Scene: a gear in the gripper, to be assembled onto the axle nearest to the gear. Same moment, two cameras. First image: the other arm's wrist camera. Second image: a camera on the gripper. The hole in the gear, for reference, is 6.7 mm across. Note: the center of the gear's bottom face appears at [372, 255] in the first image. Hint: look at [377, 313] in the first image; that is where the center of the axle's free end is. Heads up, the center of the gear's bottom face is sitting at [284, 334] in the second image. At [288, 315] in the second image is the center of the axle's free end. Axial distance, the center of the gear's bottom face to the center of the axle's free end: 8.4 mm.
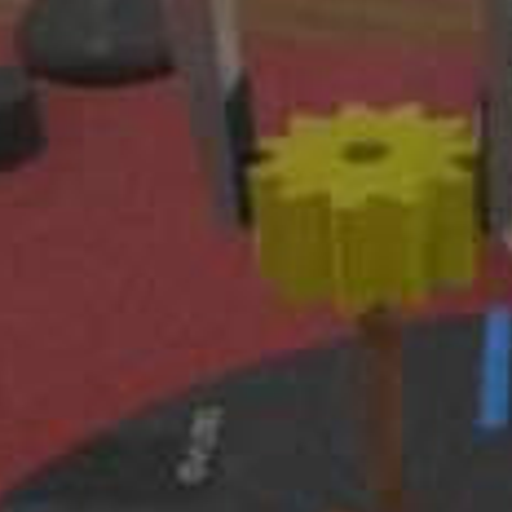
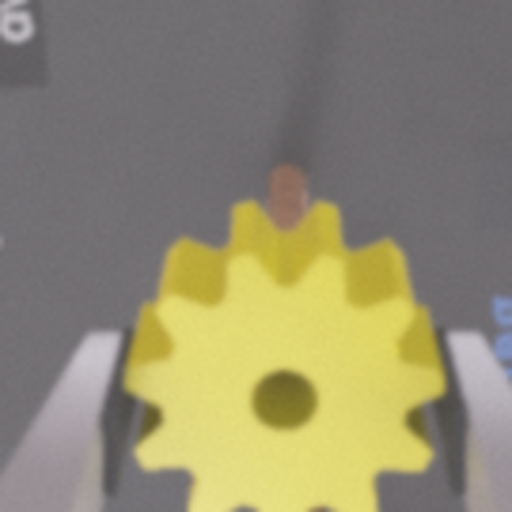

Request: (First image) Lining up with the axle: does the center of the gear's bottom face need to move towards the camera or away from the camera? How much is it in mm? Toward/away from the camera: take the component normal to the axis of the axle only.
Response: 2 mm towards
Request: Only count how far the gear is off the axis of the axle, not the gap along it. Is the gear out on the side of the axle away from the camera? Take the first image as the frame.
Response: Yes
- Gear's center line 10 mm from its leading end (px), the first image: [367, 190]
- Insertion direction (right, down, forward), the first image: [0.07, 0.82, 0.57]
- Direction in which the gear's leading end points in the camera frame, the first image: [0.07, 0.82, 0.57]
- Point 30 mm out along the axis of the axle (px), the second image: [288, 444]
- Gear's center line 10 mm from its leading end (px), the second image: [284, 375]
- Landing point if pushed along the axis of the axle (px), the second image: [284, 303]
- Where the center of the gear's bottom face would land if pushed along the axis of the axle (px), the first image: [375, 307]
